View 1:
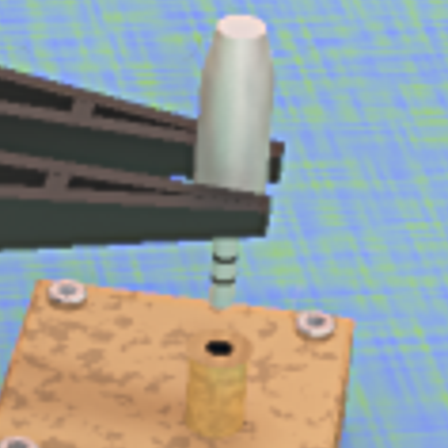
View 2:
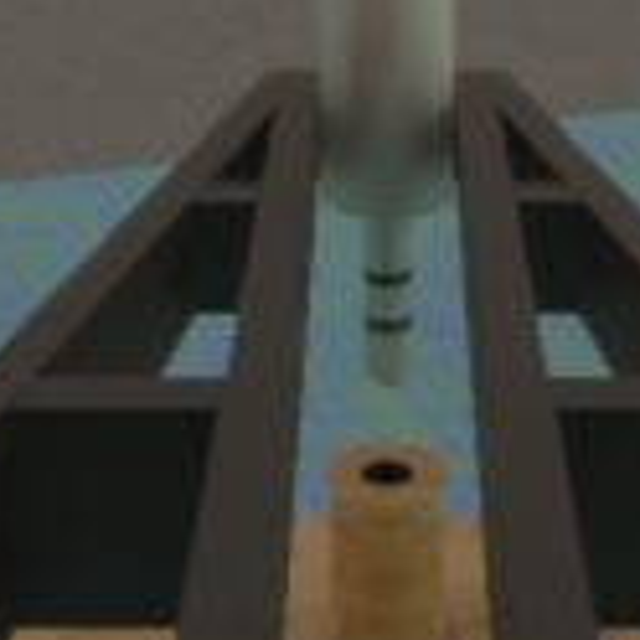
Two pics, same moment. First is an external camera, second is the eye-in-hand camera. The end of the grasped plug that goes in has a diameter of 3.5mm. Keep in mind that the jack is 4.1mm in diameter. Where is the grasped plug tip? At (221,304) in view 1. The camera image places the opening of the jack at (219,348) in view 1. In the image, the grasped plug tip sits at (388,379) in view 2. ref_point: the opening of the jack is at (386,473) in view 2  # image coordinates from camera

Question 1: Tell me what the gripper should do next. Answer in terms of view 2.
It's lined up and straight, so push it straight in.
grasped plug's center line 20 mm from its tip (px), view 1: (230,179)
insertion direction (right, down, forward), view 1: [-0.05, 0.81, 0.58]
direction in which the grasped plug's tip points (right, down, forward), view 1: [-0.06, 0.82, 0.58]
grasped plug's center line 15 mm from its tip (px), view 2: (387,181)
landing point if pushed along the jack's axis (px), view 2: (388,475)
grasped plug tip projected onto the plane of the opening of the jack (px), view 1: (217,348)
